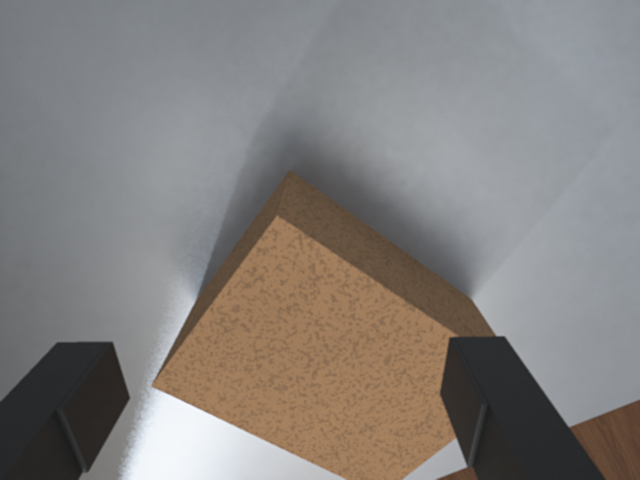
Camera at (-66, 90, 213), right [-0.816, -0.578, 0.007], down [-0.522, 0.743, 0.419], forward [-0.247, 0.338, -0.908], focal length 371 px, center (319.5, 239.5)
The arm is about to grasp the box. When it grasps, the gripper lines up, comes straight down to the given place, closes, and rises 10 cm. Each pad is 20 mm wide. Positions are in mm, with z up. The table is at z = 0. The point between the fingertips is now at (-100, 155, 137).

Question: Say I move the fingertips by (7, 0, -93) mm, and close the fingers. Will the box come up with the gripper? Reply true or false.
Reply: false

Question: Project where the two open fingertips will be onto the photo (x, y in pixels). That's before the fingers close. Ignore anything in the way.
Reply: (198, 224) and (373, 222)

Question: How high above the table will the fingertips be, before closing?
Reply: 44 mm

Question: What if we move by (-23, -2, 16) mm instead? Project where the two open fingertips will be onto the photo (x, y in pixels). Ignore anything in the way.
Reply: (185, 454) and (541, 449)

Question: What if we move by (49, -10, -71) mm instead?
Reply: (101, 170) and (317, 167)

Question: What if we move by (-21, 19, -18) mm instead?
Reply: (184, 391) and (434, 388)
